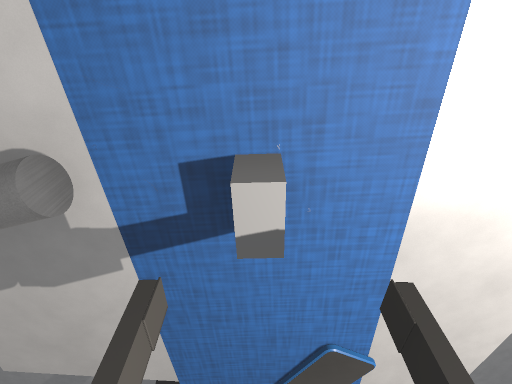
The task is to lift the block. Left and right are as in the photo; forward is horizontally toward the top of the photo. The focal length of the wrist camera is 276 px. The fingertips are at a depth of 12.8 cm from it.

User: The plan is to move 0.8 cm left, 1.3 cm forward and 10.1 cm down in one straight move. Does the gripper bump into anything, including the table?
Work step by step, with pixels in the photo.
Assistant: Path of the gripper's tip: [274, 293] to [257, 169]
Height above the table: 8.9 cm to -1.3 cm
After 9.1 cm, a finger hits the table at [332, 167].
Answer: Yes

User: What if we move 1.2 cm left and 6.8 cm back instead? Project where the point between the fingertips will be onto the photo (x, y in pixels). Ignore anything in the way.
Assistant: [250, 369]

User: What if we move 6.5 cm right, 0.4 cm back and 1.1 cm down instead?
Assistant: [402, 281]

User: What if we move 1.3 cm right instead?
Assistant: [302, 293]

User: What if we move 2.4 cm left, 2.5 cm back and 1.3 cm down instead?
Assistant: [229, 304]
